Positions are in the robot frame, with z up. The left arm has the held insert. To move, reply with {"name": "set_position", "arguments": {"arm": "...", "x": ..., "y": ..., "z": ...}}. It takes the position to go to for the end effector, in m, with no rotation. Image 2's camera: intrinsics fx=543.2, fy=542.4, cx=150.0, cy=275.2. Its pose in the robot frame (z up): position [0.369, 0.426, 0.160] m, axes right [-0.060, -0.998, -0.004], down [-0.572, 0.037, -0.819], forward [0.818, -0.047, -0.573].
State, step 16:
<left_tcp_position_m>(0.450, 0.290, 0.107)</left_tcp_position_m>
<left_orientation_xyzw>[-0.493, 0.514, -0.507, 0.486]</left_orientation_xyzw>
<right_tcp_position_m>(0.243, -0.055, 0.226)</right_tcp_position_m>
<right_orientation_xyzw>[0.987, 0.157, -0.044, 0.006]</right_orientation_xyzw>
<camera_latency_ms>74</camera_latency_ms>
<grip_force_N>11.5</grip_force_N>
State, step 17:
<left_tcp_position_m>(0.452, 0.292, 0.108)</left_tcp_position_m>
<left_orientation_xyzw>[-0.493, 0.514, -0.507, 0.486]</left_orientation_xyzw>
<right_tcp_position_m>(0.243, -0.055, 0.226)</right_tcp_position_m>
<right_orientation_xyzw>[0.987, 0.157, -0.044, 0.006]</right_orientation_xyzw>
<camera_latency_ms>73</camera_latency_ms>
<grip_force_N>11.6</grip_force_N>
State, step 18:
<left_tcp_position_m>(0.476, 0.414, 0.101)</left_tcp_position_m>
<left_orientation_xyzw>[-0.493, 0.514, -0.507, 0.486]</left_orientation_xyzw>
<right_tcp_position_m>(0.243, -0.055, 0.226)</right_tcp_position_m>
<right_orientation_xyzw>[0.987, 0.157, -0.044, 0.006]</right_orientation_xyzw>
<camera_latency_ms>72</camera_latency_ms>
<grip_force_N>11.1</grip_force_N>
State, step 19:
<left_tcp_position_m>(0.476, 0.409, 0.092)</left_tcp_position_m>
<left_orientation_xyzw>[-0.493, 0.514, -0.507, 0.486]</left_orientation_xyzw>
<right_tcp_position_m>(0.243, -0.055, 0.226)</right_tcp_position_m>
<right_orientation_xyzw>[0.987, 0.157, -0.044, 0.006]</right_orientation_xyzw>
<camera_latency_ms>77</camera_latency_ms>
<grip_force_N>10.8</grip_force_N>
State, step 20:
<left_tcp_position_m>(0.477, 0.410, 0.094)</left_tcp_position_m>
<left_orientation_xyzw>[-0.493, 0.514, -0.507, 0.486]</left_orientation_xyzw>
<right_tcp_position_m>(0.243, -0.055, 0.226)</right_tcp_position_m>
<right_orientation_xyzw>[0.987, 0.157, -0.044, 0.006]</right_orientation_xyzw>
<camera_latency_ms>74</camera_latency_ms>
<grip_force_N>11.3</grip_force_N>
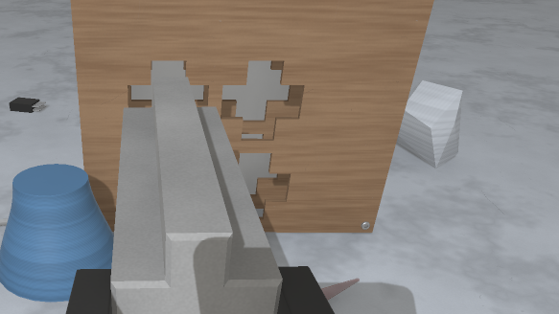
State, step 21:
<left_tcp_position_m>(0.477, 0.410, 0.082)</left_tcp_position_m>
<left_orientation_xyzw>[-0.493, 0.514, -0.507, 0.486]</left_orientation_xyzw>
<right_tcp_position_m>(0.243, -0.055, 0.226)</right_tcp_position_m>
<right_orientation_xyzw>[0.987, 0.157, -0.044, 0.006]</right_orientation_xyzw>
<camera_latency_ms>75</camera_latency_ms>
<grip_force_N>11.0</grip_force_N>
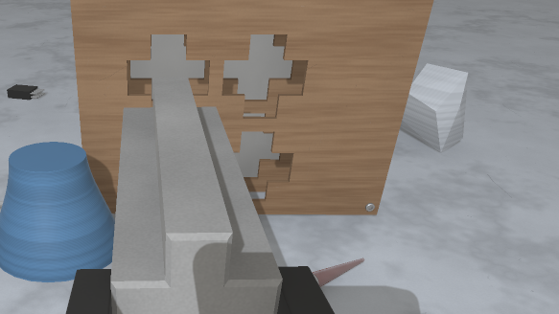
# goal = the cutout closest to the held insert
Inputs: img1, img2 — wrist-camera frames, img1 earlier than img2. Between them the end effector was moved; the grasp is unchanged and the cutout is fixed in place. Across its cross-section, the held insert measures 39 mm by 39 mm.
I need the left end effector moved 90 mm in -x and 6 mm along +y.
{"name": "set_position", "arguments": {"arm": "left", "x": 0.387, "y": 0.416, "z": 0.082}}
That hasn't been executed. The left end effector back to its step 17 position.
{"name": "set_position", "arguments": {"arm": "left", "x": 0.452, "y": 0.292, "z": 0.108}}
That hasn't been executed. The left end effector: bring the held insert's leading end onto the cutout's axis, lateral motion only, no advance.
{"name": "set_position", "arguments": {"arm": "left", "x": 0.477, "y": 0.410, "z": 0.084}}
